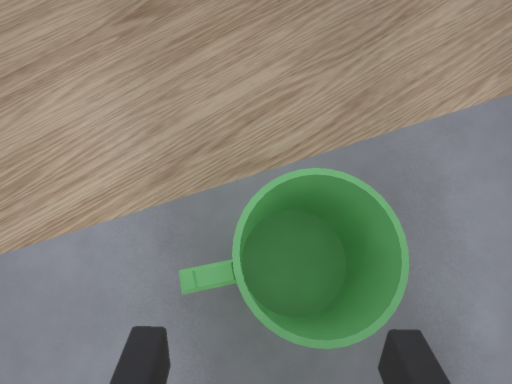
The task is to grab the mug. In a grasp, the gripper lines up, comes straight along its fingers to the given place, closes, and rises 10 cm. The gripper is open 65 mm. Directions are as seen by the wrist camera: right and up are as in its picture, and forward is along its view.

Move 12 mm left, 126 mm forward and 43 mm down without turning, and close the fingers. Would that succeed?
No

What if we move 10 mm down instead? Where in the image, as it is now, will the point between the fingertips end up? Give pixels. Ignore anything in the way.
(276, 379)

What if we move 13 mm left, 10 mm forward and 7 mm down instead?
(234, 356)
